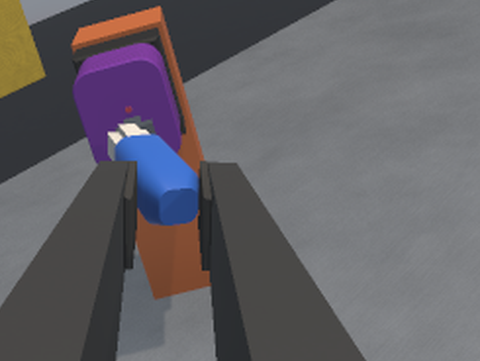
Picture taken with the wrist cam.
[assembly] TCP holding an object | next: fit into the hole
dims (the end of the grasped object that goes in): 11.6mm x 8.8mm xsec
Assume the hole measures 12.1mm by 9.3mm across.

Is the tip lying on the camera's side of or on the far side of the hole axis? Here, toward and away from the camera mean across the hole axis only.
Camera's side
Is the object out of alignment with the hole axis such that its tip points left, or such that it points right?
Left
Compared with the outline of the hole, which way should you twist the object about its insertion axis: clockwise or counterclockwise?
Twist it counterclockwise.
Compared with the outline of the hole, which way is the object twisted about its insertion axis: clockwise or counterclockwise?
It's twisted clockwise.
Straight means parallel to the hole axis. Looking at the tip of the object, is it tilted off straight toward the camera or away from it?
Away
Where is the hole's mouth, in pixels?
[136, 133]
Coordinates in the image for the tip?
[126, 141]
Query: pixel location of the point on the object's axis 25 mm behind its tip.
[149, 169]
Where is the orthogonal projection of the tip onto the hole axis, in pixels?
[135, 149]
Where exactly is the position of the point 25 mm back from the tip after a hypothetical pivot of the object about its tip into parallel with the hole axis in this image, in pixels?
[122, 178]
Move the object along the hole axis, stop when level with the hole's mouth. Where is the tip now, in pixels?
[128, 125]
